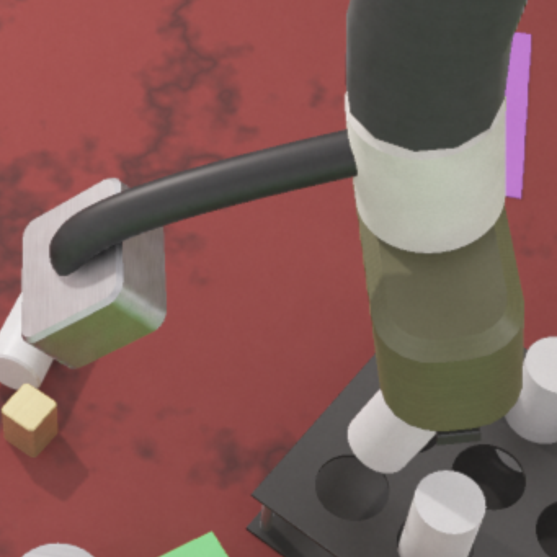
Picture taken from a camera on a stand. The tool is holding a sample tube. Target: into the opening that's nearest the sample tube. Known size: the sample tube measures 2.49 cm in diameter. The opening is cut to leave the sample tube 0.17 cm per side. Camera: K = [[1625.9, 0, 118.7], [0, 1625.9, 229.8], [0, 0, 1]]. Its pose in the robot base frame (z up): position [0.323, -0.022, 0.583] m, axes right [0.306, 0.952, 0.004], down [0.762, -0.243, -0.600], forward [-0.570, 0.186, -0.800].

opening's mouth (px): [352, 487]
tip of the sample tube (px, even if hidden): [377, 444]
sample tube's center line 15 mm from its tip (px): [396, 423]
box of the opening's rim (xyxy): [315, 454, 389, 520]
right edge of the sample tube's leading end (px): [403, 458]
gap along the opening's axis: 0.0269 m
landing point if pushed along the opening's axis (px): [367, 479]
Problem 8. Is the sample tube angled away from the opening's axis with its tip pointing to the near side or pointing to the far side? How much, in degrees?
near side, 9°
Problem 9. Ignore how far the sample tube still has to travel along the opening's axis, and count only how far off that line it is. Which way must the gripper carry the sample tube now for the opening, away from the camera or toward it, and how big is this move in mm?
Toward the camera, 5.1 mm.
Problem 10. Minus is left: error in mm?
5.0 mm
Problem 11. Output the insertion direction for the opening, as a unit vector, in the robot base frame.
[0.00, 0.00, -1.00]
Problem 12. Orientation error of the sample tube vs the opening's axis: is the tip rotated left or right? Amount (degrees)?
left, 18°
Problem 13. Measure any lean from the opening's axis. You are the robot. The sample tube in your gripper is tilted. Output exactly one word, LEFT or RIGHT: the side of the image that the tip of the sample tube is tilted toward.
LEFT
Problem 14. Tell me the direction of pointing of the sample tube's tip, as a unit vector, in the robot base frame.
[-0.06, -0.35, -0.94]
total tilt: 21°
